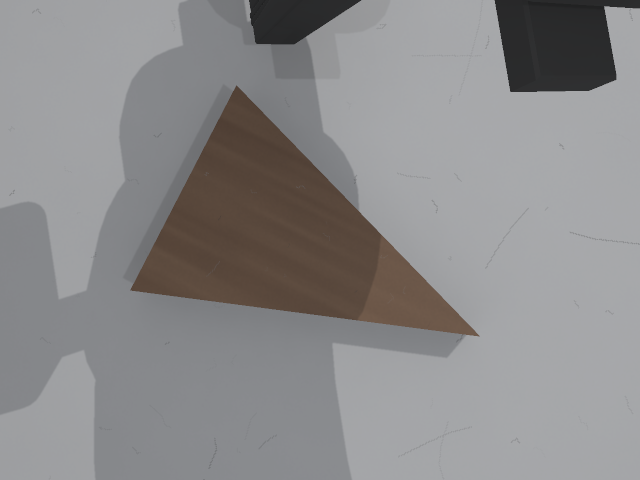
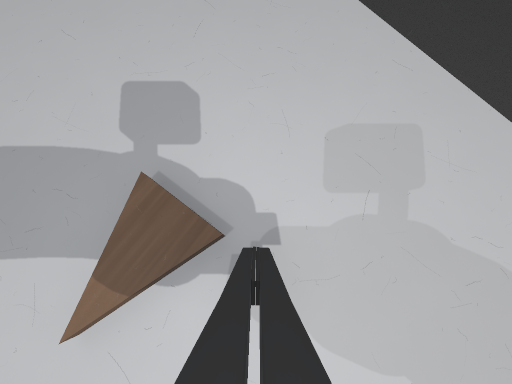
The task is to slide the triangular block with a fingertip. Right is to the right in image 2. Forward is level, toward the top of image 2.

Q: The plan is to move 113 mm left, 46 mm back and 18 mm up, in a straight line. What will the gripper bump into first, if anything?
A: Nothing
